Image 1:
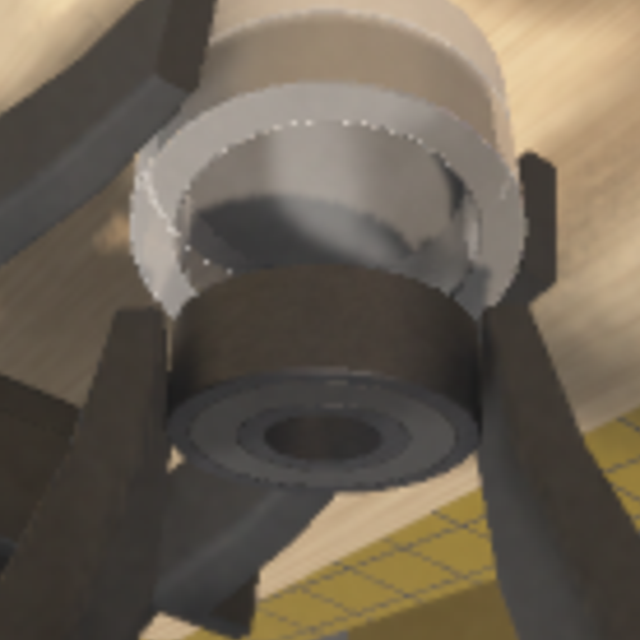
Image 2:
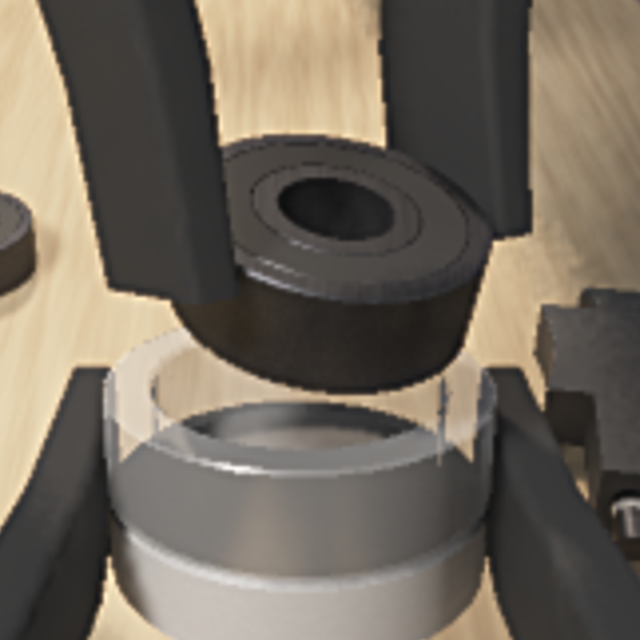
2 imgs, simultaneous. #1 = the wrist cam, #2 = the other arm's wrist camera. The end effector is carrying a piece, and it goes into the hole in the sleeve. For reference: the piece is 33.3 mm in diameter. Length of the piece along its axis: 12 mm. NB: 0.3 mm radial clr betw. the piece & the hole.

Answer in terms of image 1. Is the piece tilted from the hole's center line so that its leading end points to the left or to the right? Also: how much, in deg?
Right, 1 degree
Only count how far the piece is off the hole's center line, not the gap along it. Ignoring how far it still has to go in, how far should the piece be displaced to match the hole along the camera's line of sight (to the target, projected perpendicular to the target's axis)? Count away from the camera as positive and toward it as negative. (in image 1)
-3.9 mm
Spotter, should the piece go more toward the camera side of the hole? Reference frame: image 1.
Yes
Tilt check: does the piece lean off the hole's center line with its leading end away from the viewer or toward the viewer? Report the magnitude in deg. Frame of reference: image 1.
Toward, 16 degrees
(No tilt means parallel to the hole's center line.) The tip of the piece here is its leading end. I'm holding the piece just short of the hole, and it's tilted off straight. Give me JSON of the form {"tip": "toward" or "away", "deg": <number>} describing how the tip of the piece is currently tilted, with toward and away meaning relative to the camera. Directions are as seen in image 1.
{"tip": "toward", "deg": 16}
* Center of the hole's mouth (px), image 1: [327, 241]
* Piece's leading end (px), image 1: [325, 339]
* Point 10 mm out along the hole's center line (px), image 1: [328, 304]
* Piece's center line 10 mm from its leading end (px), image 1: [323, 424]
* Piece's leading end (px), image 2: [318, 298]
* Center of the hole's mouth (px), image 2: [299, 379]
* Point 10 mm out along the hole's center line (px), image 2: [299, 298]
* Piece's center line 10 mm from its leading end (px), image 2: [334, 221]
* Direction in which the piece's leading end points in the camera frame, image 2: [-0.14, 0.82, 0.56]
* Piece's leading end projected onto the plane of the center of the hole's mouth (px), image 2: [317, 392]
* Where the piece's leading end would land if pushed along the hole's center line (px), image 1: [325, 266]
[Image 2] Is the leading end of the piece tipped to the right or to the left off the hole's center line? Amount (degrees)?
Left, 9 degrees
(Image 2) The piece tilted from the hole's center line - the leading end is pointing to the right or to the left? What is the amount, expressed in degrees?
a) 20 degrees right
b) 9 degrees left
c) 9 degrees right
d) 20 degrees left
b
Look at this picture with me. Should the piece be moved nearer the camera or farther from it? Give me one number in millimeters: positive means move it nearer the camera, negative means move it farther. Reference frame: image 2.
-3.4 mm
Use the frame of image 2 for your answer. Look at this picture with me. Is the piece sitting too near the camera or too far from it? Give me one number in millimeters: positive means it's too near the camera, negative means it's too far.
+3.4 mm
